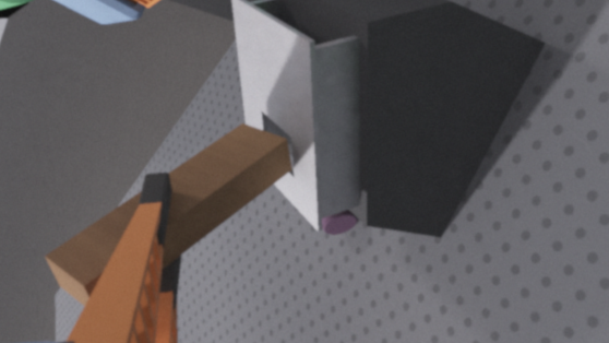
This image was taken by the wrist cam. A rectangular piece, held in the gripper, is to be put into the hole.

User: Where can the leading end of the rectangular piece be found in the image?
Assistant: (267, 146)
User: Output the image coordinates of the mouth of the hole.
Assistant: (277, 143)
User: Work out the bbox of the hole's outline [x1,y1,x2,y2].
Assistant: [261, 110, 294, 177]
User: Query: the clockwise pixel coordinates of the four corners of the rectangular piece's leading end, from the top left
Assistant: (242, 123), (286, 138), (292, 169), (249, 152)
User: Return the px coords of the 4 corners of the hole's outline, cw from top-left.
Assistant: (261, 110), (291, 137), (294, 177), (264, 148)
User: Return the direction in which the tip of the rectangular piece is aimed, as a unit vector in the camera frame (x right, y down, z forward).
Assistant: [0.69, -0.53, 0.50]
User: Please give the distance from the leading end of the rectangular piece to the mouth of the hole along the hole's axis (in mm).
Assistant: 5
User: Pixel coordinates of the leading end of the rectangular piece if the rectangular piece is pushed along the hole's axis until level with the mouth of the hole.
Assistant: (279, 142)
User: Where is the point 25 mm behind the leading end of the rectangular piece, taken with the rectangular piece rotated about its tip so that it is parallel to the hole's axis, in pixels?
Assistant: (205, 164)
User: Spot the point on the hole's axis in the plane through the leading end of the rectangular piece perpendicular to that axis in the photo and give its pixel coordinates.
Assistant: (265, 146)
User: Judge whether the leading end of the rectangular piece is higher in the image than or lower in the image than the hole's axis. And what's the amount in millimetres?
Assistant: 0 mm
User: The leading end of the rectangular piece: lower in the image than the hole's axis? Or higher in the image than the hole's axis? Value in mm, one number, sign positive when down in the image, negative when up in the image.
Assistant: 0
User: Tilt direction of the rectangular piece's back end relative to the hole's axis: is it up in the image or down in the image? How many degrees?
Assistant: 16 deg down
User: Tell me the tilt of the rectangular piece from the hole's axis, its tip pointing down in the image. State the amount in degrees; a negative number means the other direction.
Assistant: -16
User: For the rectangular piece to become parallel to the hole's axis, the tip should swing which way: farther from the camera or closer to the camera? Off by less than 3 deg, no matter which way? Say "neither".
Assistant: closer
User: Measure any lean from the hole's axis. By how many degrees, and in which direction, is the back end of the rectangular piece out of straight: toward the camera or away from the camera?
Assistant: 15°, toward the camera
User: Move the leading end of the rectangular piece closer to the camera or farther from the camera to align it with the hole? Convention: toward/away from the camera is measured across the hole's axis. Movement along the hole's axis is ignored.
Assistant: farther
